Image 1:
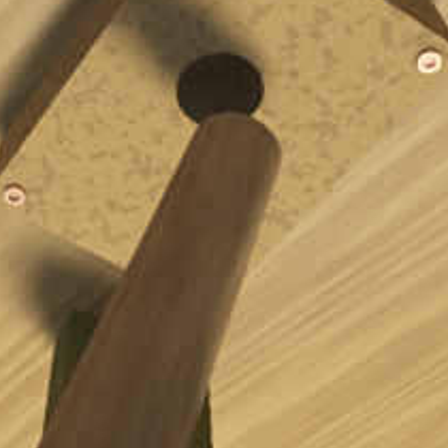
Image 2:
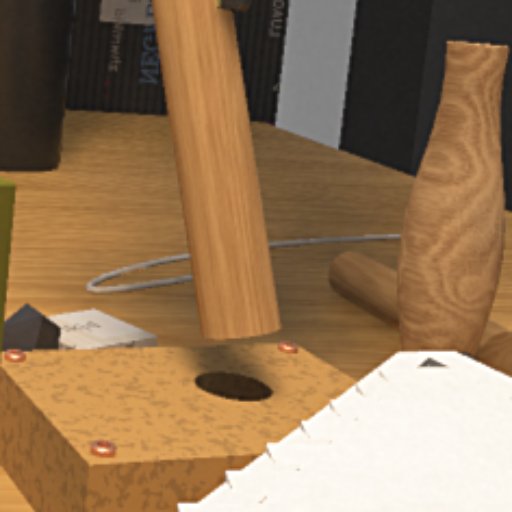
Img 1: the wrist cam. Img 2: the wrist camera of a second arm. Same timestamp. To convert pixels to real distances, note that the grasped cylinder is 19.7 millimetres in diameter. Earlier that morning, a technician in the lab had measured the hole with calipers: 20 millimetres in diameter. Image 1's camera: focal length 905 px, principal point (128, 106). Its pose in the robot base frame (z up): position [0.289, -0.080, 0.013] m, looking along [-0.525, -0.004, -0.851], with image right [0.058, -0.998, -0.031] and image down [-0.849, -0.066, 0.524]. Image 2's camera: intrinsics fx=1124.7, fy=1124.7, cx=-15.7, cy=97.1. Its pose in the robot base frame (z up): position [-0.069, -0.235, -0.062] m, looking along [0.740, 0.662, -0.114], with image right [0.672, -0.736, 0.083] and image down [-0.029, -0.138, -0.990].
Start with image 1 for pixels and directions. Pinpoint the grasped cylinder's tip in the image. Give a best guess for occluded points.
(236, 152)
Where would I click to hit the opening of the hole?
(219, 91)
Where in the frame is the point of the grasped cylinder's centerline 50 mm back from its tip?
(170, 309)
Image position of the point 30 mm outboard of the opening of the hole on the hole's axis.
(228, 168)
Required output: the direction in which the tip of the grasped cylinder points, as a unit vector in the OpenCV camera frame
[0.32, -0.49, 0.81]
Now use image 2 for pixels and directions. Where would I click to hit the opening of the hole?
(233, 386)
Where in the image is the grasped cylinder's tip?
(241, 331)
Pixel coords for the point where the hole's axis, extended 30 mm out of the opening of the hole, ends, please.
(246, 273)
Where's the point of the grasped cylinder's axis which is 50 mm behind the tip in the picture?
(211, 133)
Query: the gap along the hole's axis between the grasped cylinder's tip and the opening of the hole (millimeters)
16.5 mm
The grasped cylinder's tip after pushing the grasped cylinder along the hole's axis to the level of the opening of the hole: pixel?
(233, 394)
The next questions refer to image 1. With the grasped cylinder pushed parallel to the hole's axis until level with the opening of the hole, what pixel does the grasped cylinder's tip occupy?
(230, 111)
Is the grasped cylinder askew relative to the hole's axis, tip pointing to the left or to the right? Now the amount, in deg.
Right, 16 degrees
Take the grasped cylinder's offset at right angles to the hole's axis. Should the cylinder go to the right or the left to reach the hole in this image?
The left
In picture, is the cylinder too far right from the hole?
Yes
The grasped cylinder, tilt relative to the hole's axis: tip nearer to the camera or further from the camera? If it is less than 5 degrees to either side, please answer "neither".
neither
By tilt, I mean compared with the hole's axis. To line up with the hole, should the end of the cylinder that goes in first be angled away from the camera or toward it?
toward
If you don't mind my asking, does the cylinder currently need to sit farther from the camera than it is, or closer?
closer
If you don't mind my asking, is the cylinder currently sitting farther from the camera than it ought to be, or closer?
farther
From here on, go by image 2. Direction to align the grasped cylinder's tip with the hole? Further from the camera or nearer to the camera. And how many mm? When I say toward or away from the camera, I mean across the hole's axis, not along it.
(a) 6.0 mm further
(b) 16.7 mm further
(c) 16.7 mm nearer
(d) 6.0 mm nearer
a
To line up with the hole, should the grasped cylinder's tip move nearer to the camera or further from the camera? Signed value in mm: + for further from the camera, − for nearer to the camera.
6.0
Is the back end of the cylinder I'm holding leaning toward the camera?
No.
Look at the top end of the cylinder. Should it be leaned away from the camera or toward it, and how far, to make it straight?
Toward the camera, 8 degrees
